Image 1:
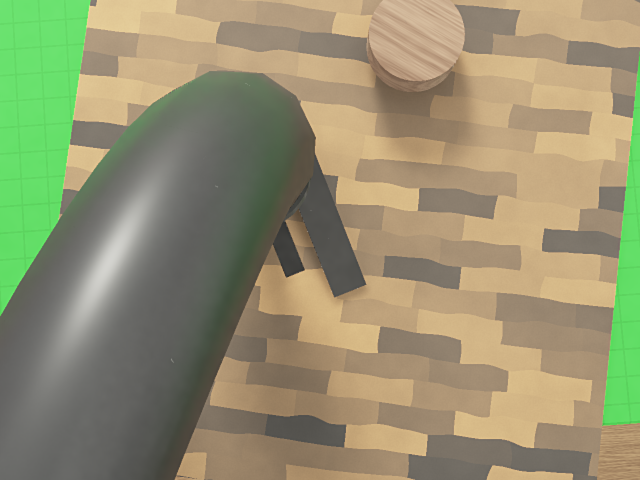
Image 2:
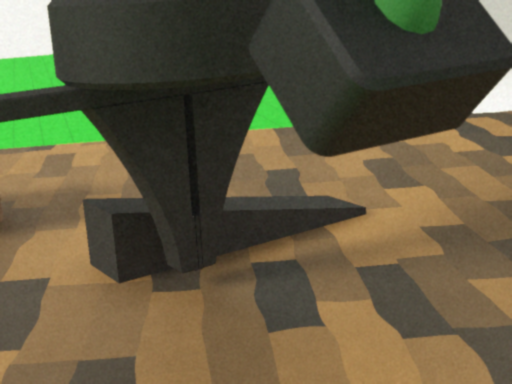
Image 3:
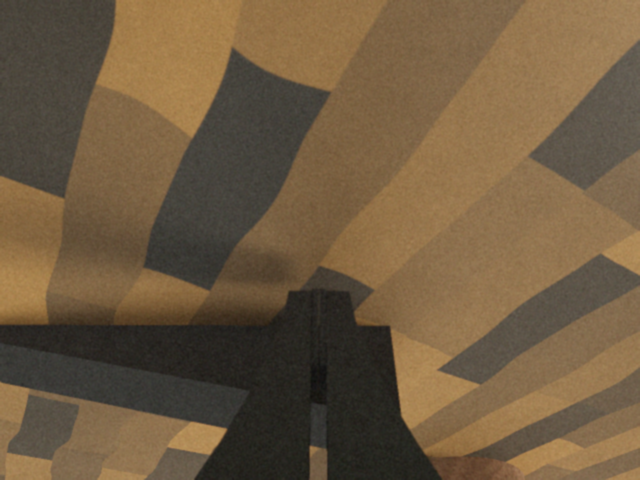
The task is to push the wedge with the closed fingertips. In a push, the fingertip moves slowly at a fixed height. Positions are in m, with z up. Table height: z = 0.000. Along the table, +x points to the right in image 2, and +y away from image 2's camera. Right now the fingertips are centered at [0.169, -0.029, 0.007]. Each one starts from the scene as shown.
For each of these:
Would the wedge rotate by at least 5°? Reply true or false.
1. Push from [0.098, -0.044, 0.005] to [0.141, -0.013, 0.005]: false
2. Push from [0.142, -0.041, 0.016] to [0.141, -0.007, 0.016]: true
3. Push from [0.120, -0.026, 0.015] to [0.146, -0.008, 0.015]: false
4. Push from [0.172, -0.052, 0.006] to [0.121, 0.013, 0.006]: true
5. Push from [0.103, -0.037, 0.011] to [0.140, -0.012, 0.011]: false
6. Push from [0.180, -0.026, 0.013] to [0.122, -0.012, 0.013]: true
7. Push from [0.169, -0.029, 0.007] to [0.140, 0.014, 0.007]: true
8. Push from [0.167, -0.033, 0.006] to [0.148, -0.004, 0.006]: true
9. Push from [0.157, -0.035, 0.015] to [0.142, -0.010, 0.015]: true
